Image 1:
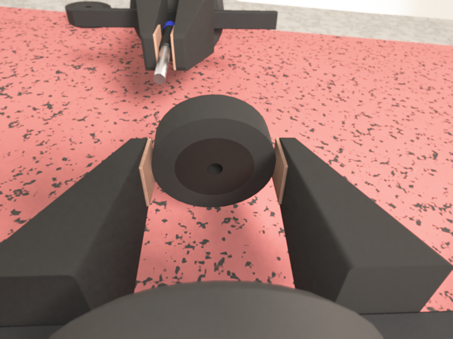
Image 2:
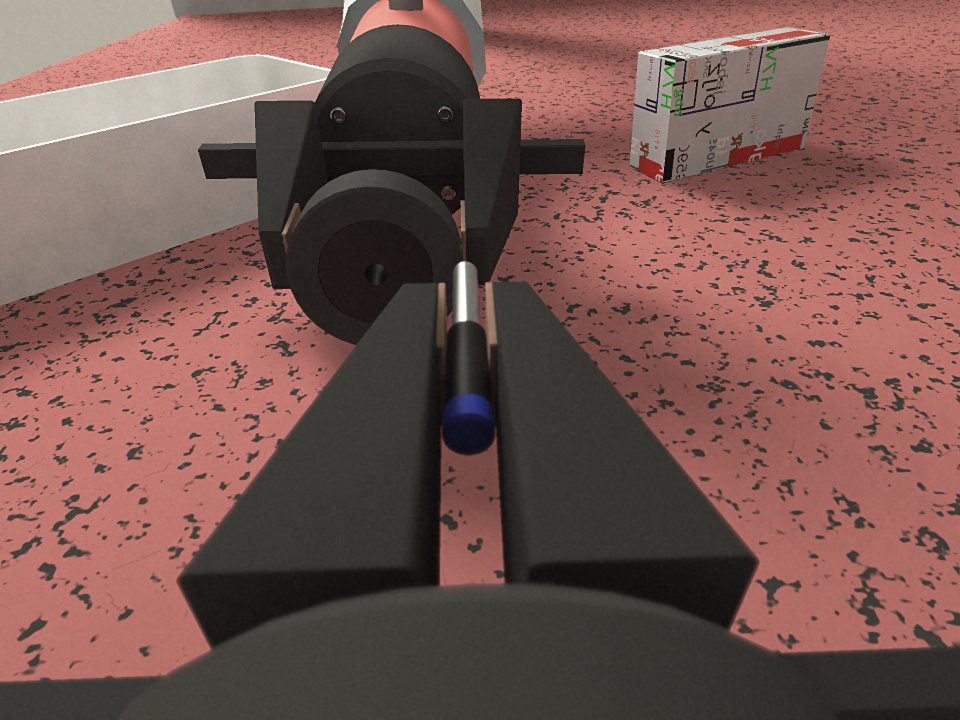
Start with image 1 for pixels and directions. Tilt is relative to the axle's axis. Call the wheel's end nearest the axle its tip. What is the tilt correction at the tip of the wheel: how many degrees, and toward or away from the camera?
1.8° toward the camera
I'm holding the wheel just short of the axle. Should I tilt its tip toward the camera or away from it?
Toward the camera.
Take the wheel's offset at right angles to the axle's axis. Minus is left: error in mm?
23.3 mm
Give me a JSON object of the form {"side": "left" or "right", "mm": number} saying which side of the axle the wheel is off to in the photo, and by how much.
{"side": "right", "mm": 23.3}
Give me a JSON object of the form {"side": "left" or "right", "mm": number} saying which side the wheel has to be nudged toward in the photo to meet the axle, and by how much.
{"side": "left", "mm": 23.3}
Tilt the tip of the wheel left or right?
Right
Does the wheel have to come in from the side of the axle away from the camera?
Yes
